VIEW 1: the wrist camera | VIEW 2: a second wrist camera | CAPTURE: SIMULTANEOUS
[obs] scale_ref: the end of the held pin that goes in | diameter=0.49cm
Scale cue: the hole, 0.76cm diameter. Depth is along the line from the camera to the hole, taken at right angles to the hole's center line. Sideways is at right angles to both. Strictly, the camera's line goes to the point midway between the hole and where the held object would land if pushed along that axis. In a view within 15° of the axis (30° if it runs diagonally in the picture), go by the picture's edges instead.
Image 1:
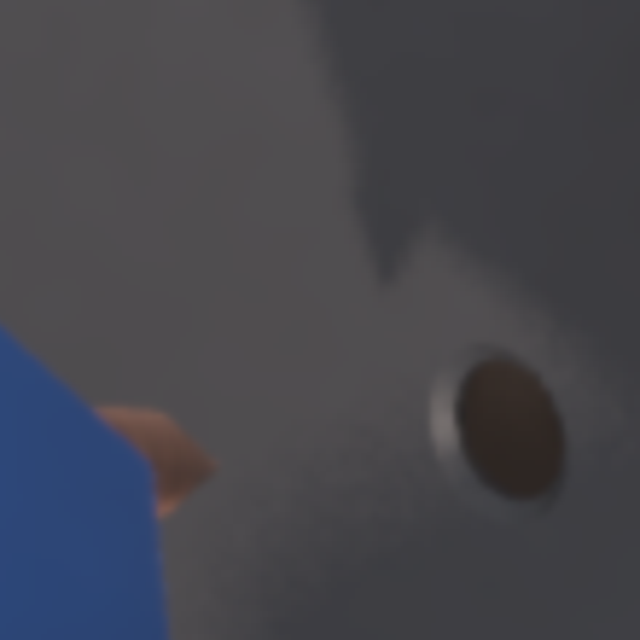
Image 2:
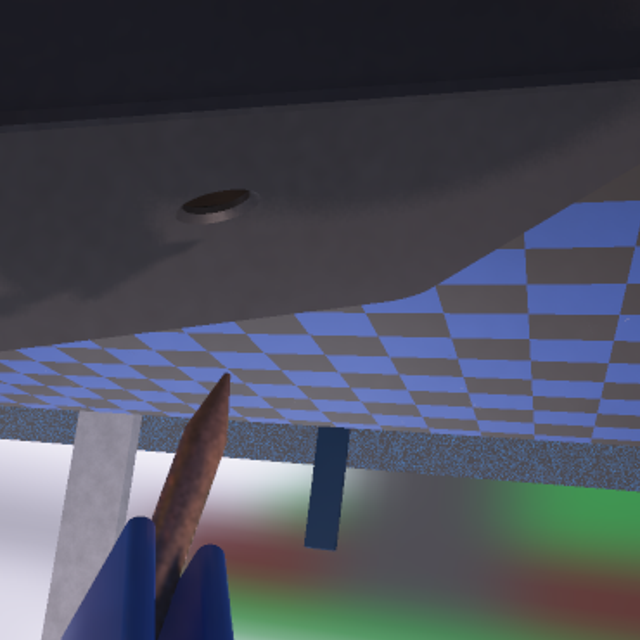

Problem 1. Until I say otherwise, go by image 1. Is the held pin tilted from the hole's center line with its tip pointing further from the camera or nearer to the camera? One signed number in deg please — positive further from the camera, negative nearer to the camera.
+30
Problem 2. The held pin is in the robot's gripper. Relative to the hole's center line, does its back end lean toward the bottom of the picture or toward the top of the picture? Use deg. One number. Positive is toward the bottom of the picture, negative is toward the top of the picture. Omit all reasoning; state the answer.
-8
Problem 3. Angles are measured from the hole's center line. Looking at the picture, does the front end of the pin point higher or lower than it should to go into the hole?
lower
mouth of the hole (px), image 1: (497, 434)
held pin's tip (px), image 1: (211, 466)
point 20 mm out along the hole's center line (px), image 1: (198, 550)
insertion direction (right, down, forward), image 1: [0.81, -0.14, 0.56]
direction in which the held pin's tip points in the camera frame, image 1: [0.51, 0.19, 0.84]
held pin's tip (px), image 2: (227, 374)
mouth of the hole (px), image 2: (217, 207)
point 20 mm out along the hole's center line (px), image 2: (251, 385)
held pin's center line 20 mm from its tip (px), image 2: (166, 544)
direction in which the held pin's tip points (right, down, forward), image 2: [0.34, -0.91, 0.22]
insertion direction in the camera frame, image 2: [-0.17, -0.98, 0.10]
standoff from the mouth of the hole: 18 mm
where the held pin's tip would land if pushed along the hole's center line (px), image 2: (198, 219)
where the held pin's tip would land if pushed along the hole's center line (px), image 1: (476, 370)
